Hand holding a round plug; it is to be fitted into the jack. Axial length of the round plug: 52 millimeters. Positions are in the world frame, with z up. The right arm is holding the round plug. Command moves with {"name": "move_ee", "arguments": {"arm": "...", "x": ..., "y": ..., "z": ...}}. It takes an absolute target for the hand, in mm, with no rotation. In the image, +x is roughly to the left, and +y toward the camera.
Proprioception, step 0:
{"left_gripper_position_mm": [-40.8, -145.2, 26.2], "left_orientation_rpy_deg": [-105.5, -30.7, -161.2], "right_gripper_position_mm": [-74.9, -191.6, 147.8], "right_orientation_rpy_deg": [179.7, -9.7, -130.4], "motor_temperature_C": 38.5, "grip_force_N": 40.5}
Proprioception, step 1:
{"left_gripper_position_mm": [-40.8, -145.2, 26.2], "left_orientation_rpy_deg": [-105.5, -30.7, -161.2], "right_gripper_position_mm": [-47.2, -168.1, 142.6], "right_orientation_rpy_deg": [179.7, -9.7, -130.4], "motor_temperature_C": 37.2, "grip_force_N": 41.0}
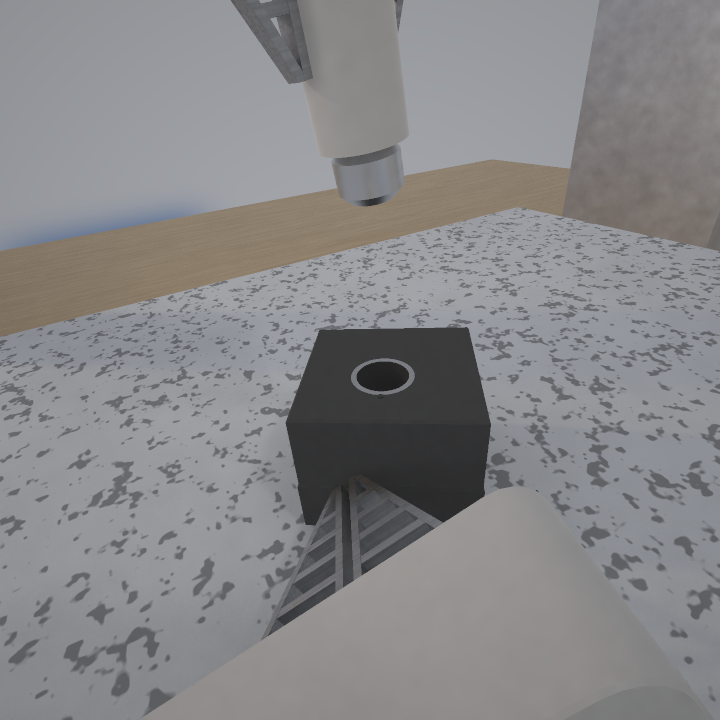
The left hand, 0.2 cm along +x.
{"name": "move_ee", "arguments": {"arm": "left", "x": -38.8, "y": -145.2, "z": 26.2}}
